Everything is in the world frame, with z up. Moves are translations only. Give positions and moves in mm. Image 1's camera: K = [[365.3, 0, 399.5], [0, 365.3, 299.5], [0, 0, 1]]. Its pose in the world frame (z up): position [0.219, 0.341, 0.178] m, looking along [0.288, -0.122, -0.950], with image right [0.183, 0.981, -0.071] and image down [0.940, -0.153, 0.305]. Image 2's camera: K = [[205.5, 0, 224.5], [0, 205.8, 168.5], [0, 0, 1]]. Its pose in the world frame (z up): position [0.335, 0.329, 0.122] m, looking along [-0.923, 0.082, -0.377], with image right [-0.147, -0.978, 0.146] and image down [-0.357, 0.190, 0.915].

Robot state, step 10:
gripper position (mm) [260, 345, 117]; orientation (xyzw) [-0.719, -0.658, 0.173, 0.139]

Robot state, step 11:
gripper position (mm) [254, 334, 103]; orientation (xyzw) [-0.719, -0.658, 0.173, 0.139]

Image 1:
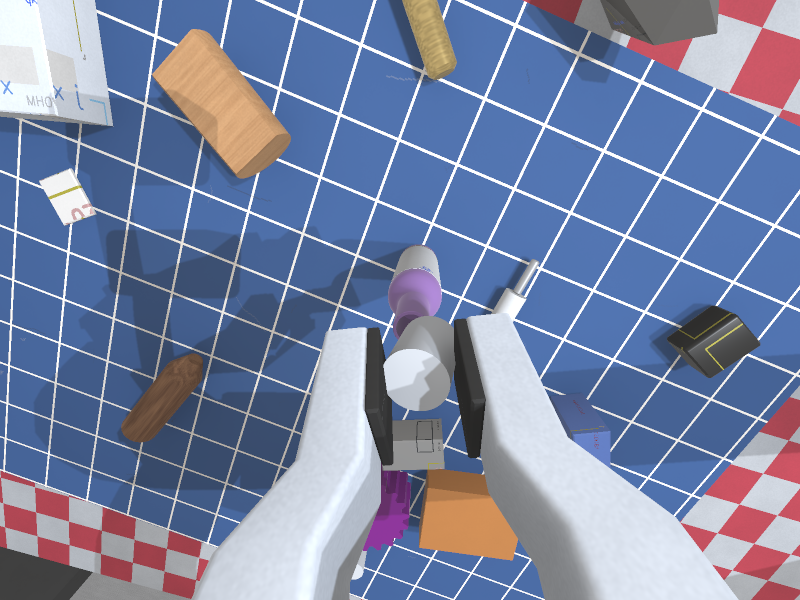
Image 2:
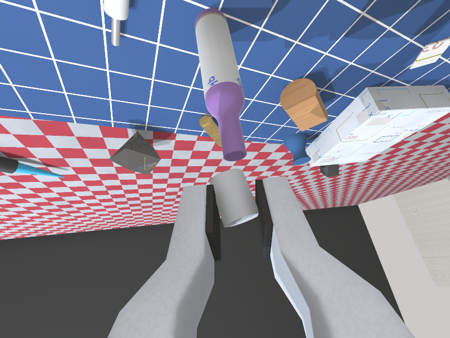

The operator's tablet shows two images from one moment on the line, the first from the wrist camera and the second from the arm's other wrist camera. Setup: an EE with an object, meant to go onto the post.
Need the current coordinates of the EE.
[254, 334, 103]

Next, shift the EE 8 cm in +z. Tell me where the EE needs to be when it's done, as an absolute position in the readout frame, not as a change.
[254, 334, 183]
